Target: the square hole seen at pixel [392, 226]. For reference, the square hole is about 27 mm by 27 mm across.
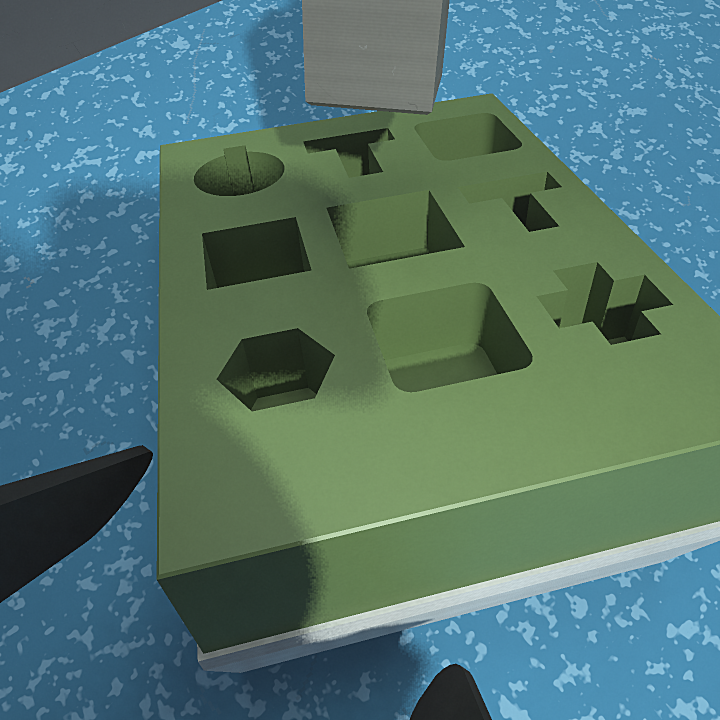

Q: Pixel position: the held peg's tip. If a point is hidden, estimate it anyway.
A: [377, 92]
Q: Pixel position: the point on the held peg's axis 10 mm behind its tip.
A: [379, 43]
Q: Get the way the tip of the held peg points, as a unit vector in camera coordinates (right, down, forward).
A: [-0.02, 0.76, 0.64]
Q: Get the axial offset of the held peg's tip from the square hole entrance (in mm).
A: 26 mm
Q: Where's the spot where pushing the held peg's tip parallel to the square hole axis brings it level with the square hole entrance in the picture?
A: [381, 197]
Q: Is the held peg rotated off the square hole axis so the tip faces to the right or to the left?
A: left
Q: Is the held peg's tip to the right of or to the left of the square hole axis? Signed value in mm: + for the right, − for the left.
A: -2
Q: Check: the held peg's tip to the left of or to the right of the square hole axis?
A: left
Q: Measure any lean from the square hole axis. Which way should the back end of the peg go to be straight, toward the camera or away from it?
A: Toward the camera, by 5°.
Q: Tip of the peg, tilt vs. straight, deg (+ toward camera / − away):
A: 5°
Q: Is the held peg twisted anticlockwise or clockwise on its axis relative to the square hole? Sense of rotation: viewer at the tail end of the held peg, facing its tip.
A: clockwise
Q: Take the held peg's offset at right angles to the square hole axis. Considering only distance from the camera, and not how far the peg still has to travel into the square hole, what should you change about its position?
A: Move it closer to the camera
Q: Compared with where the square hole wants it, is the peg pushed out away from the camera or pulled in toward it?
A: Pushed out
